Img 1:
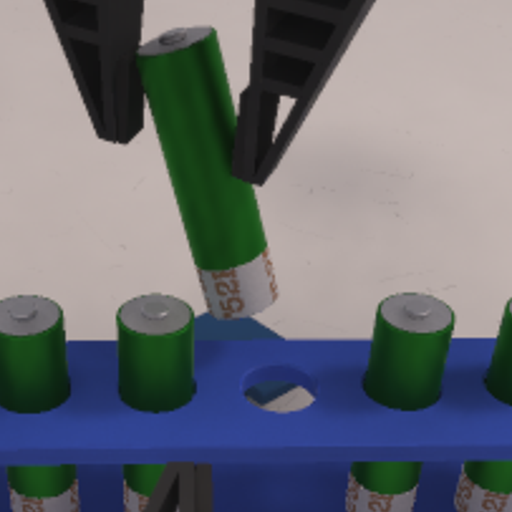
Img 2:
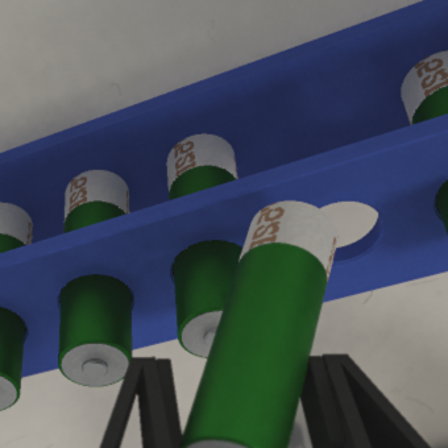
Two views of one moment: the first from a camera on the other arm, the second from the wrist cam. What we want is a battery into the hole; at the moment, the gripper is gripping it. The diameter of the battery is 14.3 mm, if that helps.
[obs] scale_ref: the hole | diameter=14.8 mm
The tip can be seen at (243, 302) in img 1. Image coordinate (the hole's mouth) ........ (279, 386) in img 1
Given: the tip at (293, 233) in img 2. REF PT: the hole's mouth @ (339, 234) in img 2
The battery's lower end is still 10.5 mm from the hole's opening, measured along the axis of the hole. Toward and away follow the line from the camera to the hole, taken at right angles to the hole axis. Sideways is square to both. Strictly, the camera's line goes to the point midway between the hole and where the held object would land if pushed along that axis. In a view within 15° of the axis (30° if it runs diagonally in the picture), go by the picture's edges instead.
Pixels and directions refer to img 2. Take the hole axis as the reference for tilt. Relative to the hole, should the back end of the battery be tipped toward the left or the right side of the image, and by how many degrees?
Toward the right side, 16 degrees

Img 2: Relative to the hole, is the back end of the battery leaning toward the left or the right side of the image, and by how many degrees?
Toward the left side, 16 degrees
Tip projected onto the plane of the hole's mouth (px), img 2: (285, 192)

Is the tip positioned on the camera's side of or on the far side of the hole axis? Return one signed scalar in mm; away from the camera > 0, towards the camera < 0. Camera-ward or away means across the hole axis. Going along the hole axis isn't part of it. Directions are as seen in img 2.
-13.0
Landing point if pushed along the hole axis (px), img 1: (240, 346)
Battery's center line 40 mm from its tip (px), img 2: (242, 414)
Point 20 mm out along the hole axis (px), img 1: (287, 297)
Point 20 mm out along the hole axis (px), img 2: (358, 315)

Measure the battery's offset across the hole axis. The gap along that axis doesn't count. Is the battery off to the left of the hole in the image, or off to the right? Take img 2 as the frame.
It's off to the left.

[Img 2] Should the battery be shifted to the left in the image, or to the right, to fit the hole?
It should be shifted to the right.
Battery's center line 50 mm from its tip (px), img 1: (174, 40)
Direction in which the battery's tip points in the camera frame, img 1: [0.27, 0.77, 0.57]

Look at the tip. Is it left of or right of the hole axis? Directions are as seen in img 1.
Left

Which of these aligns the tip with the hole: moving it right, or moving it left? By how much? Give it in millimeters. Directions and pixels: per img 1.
Right, 8.2 mm
